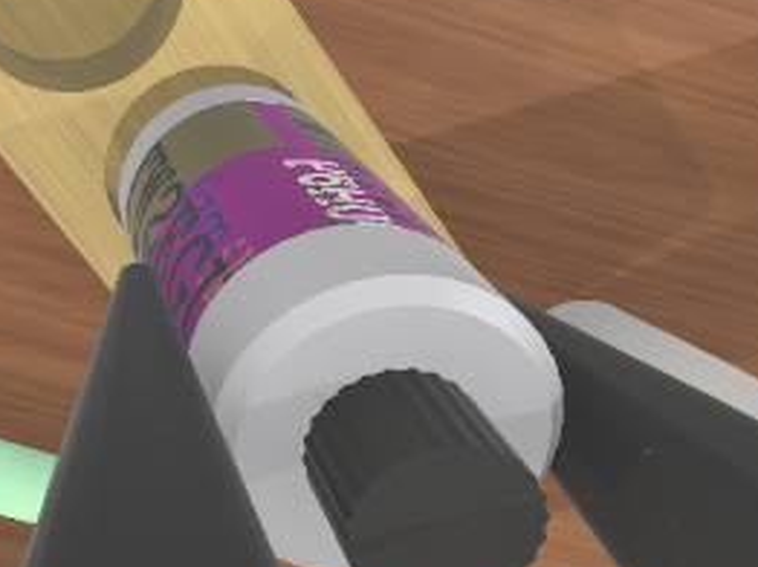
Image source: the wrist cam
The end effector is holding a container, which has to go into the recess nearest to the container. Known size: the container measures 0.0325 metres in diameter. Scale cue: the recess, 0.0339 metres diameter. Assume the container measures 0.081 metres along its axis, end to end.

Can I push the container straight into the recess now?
Yes. It's lined up and straight, so guide it straight in.
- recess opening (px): (210, 168)
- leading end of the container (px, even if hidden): (225, 185)
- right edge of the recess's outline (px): (317, 168)
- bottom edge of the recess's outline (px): (203, 266)
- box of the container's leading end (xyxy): [130, 94, 319, 272]
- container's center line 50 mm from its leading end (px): (327, 344)
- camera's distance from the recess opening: 17.7 cm
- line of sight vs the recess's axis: 23°
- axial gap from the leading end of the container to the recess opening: 9.2 mm
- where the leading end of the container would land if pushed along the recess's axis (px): (212, 166)
